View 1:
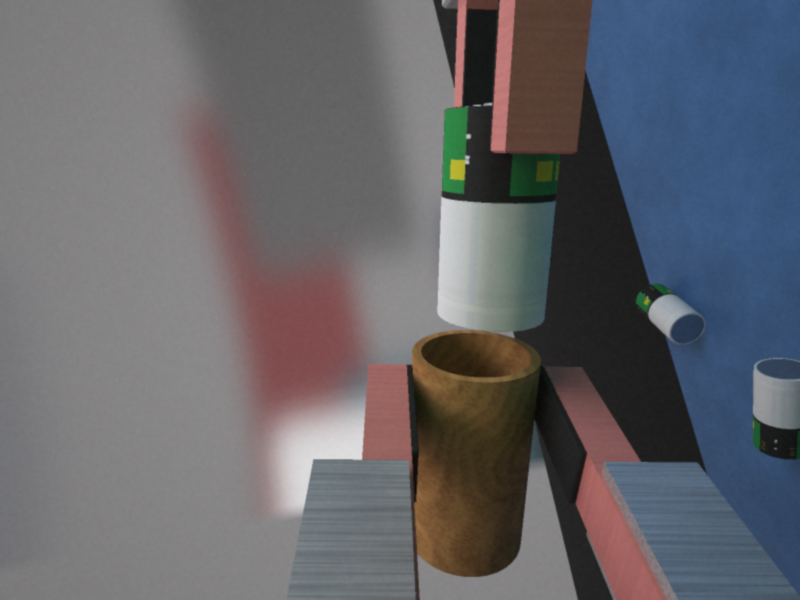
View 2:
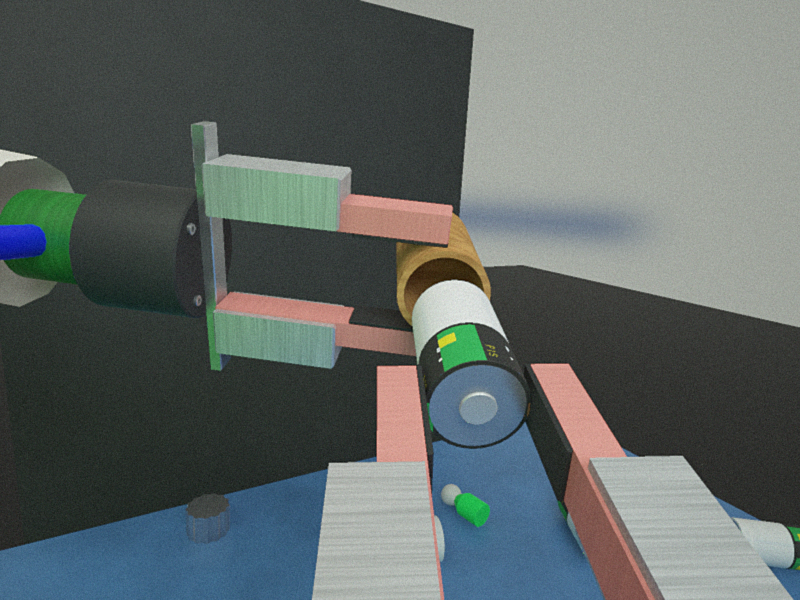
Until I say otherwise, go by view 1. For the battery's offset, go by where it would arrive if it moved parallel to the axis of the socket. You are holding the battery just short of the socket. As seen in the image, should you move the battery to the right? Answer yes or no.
No
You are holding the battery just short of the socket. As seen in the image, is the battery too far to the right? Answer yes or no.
Yes
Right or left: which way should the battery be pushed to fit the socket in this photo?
It should be pushed to the left.
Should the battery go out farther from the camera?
No
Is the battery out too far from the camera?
Yes
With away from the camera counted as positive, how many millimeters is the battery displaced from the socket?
3.7 mm
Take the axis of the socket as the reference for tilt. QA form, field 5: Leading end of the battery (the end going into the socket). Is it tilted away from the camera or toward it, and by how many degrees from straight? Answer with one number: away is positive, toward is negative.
-2°
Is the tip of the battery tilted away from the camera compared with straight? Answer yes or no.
no
